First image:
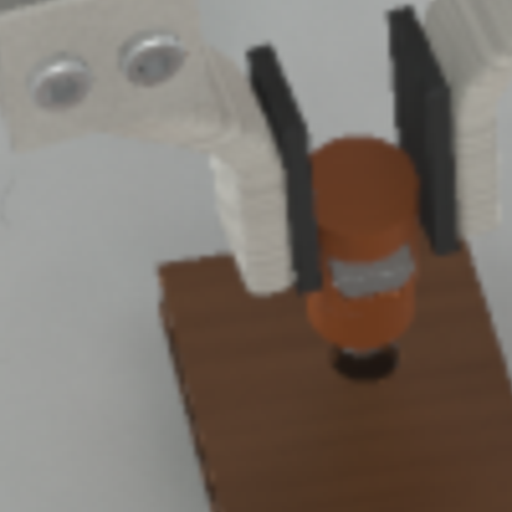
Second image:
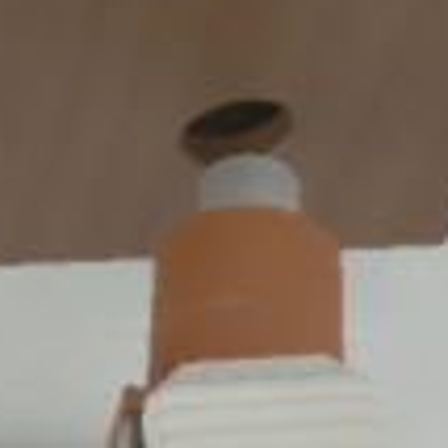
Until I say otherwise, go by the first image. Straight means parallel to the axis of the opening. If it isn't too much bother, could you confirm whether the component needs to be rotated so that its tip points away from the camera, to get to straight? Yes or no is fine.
No
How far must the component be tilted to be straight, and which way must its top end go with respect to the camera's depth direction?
12 degrees, top end away from the camera
